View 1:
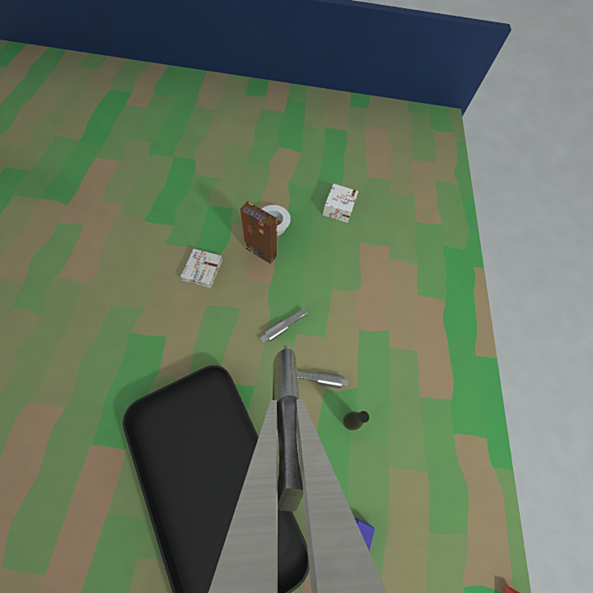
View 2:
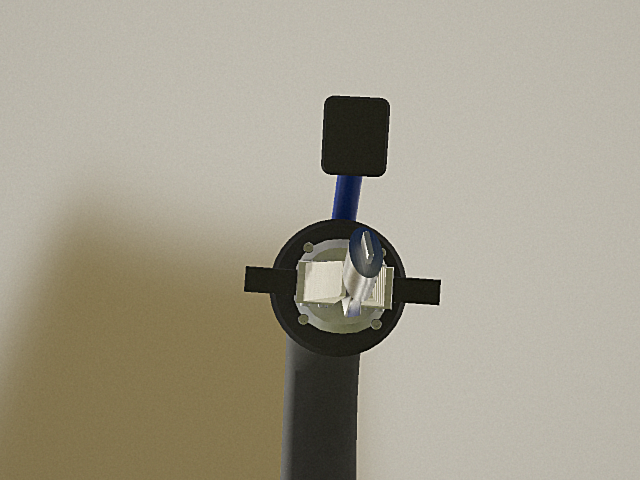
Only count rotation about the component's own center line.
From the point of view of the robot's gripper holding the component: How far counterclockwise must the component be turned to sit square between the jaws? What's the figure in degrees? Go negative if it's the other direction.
14

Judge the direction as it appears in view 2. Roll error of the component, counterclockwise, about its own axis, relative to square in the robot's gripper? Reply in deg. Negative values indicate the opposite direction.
14

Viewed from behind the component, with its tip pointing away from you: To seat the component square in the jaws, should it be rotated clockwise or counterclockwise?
Counterclockwise

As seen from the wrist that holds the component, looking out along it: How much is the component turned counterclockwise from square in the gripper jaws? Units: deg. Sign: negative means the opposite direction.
-14
